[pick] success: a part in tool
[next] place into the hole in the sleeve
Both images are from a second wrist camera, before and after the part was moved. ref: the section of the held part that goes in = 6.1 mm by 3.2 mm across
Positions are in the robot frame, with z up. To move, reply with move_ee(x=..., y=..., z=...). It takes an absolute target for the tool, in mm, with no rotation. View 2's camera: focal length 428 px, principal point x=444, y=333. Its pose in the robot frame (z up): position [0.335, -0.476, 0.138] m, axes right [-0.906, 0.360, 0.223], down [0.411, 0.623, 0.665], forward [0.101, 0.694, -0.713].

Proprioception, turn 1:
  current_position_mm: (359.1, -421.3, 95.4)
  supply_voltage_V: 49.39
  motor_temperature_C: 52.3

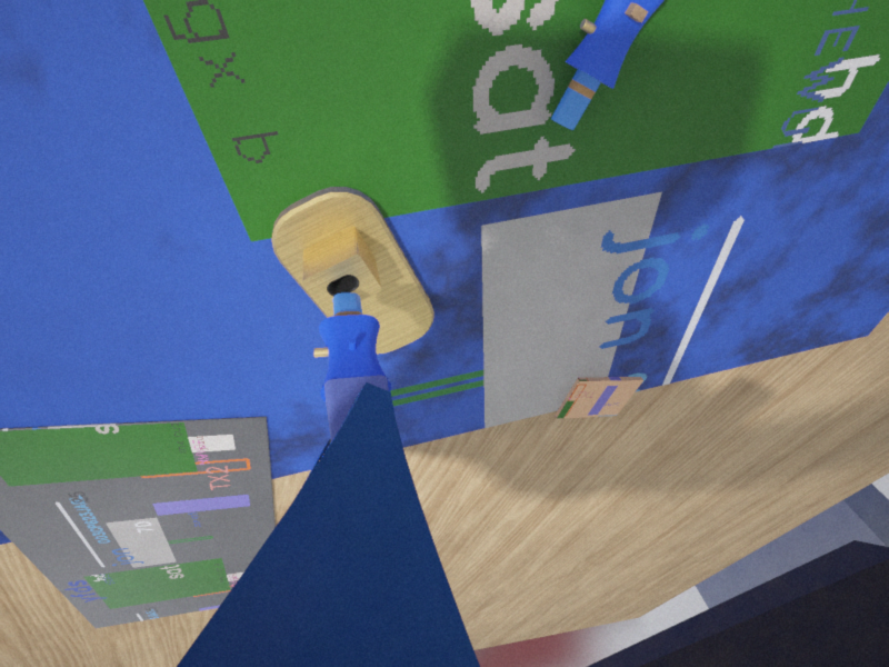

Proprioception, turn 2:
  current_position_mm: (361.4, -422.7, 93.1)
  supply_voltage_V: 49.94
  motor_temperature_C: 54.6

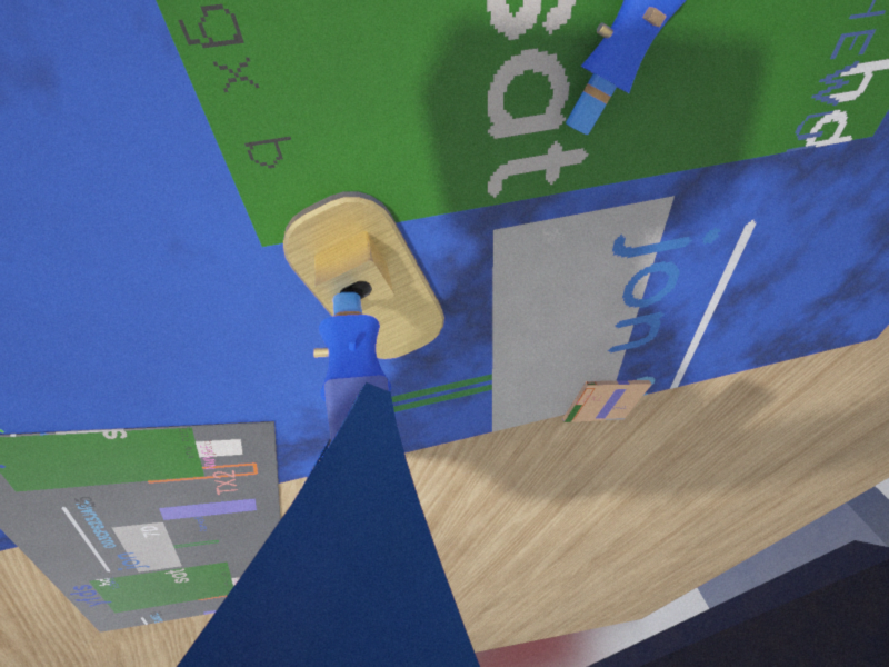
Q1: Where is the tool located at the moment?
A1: (361.4, -422.7, 93.1)
